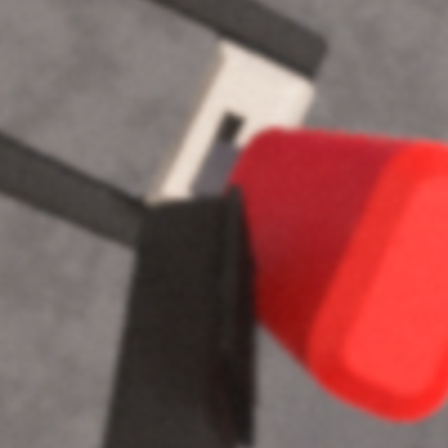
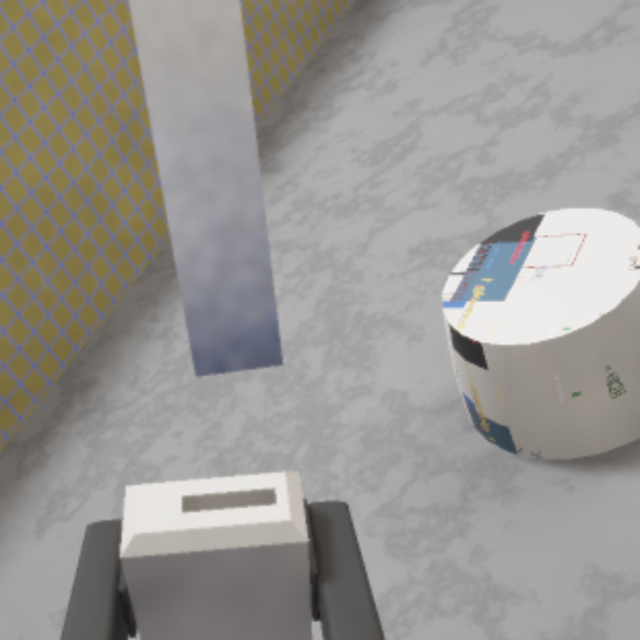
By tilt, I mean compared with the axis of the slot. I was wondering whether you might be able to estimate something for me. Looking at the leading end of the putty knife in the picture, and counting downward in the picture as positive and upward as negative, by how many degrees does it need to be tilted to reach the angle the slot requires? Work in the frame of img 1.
+2°
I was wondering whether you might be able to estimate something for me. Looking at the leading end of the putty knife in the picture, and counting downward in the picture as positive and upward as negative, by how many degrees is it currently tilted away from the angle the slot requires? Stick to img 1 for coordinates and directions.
-2°
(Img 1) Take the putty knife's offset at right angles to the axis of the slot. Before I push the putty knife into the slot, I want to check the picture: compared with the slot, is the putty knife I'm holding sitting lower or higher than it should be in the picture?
lower
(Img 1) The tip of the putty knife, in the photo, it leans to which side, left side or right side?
left
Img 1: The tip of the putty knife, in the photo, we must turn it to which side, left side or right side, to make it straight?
right
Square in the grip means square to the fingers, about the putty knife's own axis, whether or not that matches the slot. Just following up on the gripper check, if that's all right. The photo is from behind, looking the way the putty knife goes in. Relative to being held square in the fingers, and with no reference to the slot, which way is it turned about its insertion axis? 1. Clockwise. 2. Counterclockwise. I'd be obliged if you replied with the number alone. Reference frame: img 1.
1
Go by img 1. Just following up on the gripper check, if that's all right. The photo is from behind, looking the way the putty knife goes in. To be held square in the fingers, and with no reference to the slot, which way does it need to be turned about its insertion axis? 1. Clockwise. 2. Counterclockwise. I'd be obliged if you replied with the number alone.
2
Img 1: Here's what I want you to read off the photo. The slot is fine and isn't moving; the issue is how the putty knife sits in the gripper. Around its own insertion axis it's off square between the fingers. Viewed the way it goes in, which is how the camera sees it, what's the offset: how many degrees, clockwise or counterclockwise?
30 degrees clockwise
